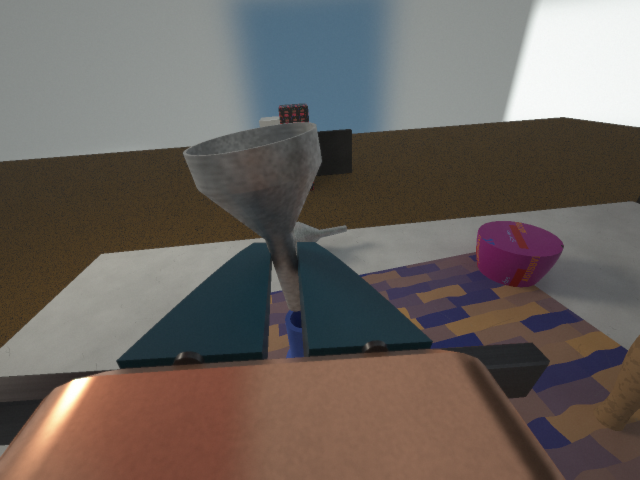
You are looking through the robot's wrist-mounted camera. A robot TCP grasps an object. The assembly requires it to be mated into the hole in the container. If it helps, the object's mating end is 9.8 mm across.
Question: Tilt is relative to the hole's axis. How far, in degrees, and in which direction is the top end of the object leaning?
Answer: 5.9° to the left

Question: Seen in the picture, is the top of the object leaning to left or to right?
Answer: left

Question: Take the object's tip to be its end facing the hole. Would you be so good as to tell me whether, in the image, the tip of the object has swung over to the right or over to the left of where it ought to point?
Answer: It has swung 5.9° over to the right.

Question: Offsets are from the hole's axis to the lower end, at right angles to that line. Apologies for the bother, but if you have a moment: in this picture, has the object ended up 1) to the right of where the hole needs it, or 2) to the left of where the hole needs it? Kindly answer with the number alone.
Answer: 2

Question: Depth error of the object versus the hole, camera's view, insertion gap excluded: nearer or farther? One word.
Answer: nearer
